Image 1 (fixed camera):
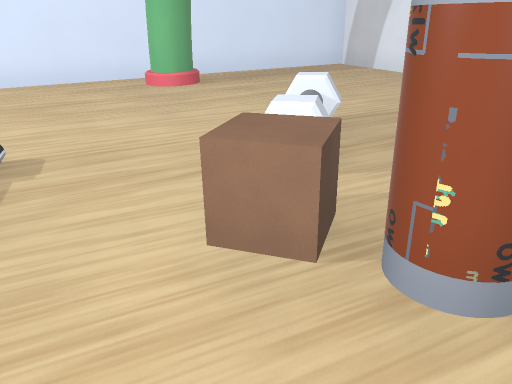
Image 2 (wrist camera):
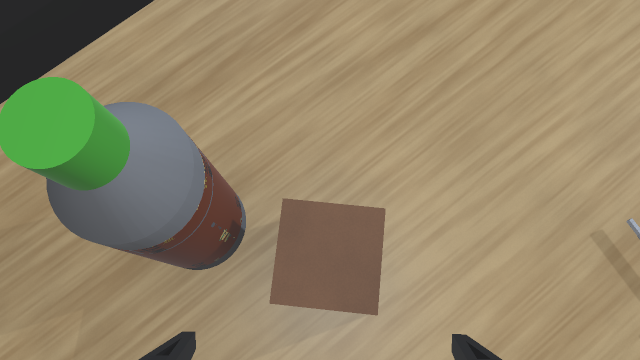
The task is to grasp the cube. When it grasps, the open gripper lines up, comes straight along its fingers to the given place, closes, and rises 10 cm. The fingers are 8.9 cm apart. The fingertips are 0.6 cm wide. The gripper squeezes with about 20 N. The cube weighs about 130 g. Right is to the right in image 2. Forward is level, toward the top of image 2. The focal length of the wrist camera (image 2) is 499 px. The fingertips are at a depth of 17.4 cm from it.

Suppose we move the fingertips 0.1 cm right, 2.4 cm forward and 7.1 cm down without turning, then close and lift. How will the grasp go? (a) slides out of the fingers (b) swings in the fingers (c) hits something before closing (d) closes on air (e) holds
e
